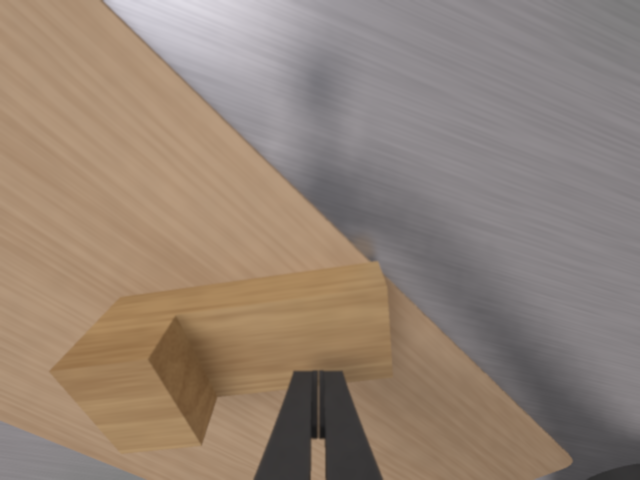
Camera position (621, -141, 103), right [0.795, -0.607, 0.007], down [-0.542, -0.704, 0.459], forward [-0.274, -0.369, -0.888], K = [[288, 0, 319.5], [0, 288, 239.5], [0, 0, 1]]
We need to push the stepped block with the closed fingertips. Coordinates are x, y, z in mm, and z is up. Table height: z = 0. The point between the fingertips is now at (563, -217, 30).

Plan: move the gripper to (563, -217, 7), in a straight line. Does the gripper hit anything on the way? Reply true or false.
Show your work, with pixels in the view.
Path of the gripper's tip: (318, 376) to (317, 329)
Height above the table: 30 mm to 7 mm
After 13 mm, a finger hits the stepped block at (313, 342).
Answer: true

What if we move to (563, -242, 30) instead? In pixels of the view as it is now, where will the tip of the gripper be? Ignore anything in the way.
(356, 409)
